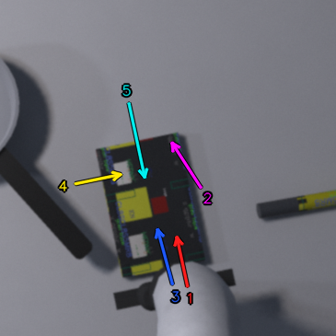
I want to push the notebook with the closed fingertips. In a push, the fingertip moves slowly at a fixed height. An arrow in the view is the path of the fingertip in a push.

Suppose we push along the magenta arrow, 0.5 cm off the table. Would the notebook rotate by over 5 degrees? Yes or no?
Yes
